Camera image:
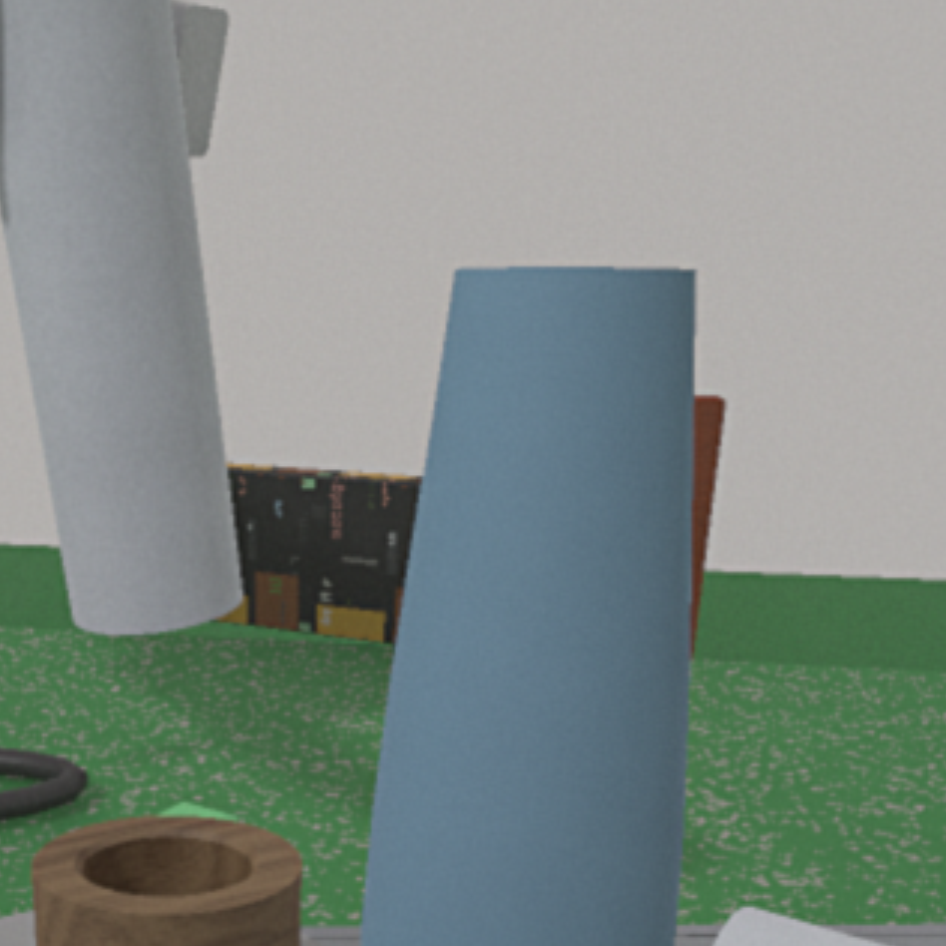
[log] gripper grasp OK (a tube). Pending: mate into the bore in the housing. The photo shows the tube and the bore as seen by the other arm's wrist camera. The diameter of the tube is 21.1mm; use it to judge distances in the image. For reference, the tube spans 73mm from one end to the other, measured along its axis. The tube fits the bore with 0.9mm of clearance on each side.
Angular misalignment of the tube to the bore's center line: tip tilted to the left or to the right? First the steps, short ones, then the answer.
Tip at (157, 606)
50 mm back along its center line: (89, 153)
If it were straight, that would be at (150, 152)
The difference has a component of 59.7 px to the left
At about 9.25 px/mm, that's 59.7 / 9.25 = 6.5 mm
Its tail end leans asin(6.5 / 50) = 7° that way, so its tip points to the right
Final answer: Right

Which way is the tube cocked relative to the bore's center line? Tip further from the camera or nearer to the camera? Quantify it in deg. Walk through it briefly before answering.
If it were straight, the tube would be seen about 79° from end-on
It's seen about 74° from end-on
Its tail end leans 79 - 74 = 5° nearer to the camera, so its tip points further from the camera
Final answer: 5 deg further

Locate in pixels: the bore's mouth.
(167, 860)

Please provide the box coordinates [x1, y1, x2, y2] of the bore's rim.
[81, 831, 252, 893]

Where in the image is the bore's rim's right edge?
(252, 859)

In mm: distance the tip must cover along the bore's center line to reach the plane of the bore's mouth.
34.2 mm

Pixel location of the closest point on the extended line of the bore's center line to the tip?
(163, 604)

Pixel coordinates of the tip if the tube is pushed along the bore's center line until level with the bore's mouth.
(162, 864)

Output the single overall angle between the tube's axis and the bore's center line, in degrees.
9
